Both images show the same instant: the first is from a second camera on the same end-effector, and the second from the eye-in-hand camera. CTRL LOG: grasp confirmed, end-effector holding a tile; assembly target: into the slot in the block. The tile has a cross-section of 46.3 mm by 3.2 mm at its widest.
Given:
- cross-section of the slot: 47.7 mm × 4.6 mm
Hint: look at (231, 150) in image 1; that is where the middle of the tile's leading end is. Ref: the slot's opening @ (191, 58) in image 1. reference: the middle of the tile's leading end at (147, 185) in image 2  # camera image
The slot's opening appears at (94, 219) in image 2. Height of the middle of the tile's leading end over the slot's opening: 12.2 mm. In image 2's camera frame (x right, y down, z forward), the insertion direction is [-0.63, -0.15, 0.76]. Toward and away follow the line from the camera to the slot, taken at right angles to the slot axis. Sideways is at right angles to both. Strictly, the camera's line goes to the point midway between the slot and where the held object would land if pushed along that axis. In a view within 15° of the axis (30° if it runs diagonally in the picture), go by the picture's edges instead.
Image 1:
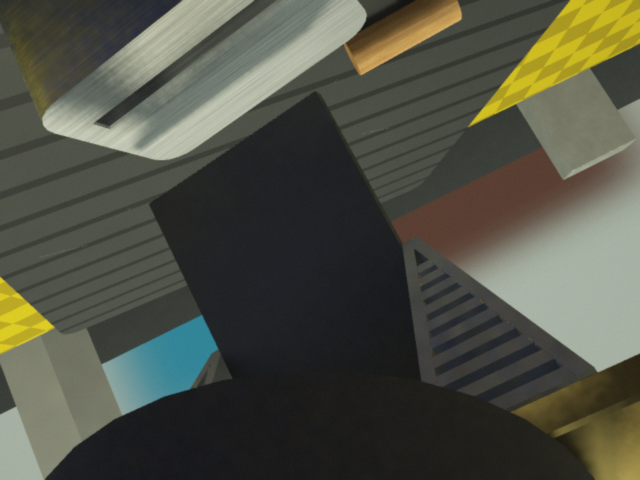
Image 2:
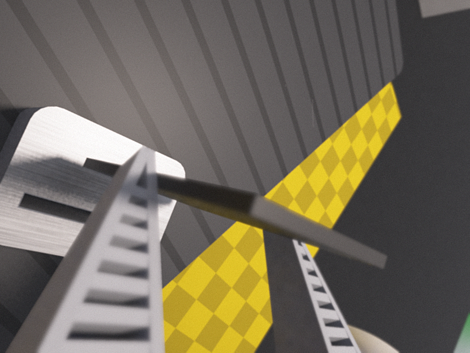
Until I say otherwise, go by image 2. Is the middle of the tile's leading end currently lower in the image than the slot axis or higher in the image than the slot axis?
higher

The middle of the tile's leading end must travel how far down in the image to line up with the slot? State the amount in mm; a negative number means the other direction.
20

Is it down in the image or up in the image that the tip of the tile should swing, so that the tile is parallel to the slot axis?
up

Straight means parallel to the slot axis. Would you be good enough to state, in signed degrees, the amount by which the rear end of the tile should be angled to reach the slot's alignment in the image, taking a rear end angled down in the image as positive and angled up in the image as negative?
+3°

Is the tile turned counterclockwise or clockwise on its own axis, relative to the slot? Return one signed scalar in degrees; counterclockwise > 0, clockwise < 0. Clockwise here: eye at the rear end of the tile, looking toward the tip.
0

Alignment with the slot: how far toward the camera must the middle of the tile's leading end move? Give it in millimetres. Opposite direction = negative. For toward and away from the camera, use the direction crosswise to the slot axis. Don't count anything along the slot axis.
4

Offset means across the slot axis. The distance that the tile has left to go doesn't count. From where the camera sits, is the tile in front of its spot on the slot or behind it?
behind
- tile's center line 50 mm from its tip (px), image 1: (336, 356)
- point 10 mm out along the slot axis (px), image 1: (213, 101)
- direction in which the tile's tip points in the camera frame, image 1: [-0.46, -0.87, 0.17]
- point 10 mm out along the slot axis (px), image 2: (103, 226)
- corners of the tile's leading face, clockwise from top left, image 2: (86, 157), (198, 200), (195, 207), (82, 166)
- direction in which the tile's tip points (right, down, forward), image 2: [-0.65, -0.11, 0.75]
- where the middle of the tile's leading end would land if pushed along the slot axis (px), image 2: (134, 180)
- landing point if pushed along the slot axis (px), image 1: (208, 104)
